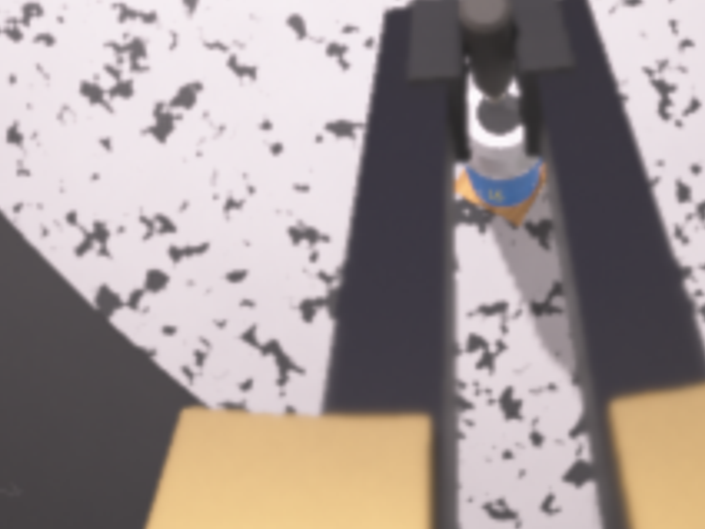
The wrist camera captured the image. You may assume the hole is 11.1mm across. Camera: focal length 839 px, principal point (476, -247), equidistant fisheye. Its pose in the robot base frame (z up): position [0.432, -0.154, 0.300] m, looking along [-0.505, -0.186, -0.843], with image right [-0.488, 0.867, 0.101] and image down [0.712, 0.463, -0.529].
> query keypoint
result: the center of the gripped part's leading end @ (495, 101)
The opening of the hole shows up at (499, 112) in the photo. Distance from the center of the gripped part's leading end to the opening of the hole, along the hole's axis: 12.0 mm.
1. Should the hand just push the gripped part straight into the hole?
Yes. It's lined up and straight, so guide it straight in.
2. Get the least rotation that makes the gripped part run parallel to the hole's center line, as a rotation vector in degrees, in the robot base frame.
[0, 0, 0]
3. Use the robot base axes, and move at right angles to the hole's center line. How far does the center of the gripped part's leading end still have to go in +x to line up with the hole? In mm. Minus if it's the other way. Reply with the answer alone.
0
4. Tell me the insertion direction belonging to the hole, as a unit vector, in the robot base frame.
[0.00, 0.16, -0.99]
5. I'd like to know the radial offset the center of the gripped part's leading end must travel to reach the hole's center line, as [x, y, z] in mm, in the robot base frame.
[-0.3, 0.6, 0.1]
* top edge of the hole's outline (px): (499, 89)
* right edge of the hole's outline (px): (524, 112)
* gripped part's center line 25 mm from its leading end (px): (492, 71)
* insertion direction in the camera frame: [0.04, 0.60, 0.80]
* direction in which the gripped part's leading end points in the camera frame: [0.05, 0.60, 0.80]
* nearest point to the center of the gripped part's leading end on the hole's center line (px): (498, 101)
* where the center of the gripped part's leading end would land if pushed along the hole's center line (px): (496, 112)
